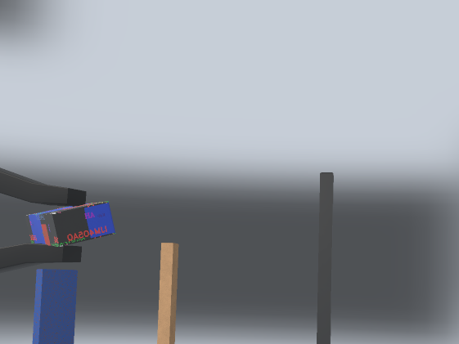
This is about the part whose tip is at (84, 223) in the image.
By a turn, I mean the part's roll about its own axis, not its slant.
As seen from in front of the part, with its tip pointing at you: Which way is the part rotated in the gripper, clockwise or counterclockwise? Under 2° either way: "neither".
counterclockwise

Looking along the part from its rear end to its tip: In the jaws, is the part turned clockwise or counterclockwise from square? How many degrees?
17° clockwise

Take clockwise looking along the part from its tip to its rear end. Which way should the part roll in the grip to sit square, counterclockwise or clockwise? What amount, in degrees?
17° clockwise
